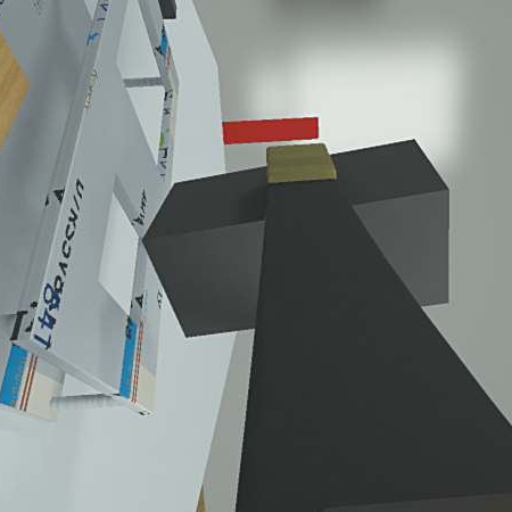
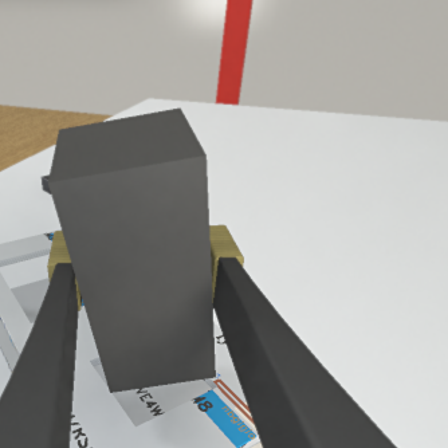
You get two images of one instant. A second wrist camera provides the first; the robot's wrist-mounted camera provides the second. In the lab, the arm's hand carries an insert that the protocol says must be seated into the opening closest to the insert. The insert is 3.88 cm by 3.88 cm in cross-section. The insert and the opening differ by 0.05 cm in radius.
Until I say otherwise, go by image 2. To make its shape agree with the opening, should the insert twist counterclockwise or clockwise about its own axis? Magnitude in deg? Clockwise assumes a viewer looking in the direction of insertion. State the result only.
counterclockwise, 27 degrees
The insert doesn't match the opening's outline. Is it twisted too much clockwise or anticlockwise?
clockwise
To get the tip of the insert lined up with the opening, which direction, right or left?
left
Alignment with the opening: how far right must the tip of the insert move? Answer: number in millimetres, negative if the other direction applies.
-1.4
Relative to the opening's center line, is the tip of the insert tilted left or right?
right
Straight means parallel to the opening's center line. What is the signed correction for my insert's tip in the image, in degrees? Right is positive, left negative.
-9°
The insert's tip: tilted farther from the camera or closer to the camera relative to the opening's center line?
farther
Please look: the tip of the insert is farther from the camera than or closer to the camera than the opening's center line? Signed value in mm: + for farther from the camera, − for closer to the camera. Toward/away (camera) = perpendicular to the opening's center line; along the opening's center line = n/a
-2.1
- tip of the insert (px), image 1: (179, 257)
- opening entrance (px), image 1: (128, 254)
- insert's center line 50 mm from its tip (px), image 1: (323, 234)
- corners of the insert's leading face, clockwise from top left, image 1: (174, 182), (206, 268), (185, 337), (141, 240)
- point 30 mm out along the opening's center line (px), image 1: (215, 248)
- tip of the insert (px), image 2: (156, 345)
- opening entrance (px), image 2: (151, 373)
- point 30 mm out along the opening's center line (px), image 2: (154, 318)
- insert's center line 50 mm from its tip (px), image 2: (139, 242)
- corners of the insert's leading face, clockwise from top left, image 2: (107, 319), (195, 305), (215, 377), (110, 393)
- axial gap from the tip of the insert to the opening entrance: 17.9 mm
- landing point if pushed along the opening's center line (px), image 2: (154, 377)
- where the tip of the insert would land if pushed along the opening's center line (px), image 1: (127, 260)
